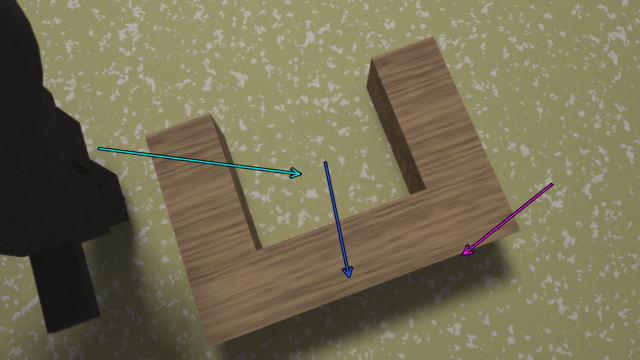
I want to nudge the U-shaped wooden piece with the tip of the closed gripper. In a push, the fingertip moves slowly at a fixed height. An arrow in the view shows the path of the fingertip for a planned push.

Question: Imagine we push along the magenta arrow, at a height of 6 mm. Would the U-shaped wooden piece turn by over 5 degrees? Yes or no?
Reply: Yes
